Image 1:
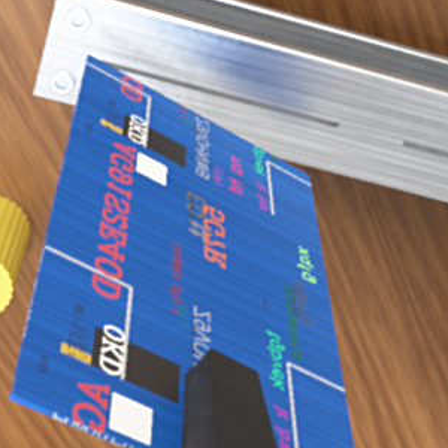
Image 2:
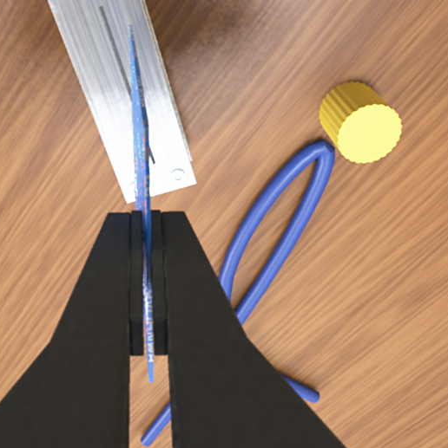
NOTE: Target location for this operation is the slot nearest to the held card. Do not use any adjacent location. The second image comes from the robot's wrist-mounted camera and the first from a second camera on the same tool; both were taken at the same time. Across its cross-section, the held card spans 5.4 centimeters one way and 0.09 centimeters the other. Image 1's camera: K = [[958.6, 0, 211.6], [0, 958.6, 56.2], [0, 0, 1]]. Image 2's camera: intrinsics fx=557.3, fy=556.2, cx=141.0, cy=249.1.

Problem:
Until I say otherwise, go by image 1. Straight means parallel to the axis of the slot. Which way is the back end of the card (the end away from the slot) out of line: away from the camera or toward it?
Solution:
Away from the camera

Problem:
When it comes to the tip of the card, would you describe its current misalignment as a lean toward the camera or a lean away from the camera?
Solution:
Toward

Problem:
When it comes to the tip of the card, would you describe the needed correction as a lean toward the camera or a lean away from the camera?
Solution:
Away

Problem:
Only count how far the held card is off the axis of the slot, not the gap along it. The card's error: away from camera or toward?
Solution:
Toward the camera.

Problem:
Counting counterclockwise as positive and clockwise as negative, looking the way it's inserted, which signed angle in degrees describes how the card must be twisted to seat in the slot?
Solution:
17°

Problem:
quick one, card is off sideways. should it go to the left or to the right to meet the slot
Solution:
to the right
